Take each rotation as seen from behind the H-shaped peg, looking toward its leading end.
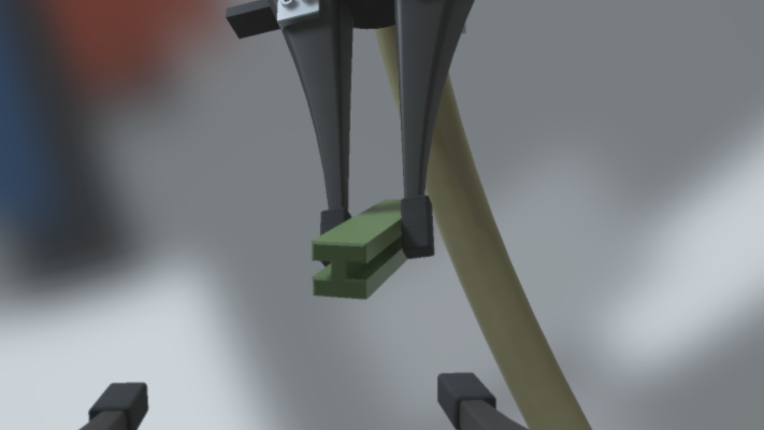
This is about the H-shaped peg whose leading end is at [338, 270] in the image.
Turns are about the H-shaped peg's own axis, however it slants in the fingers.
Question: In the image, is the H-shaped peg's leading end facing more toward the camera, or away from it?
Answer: Toward
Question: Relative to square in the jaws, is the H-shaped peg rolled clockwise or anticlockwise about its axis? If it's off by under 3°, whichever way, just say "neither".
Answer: Anticlockwise
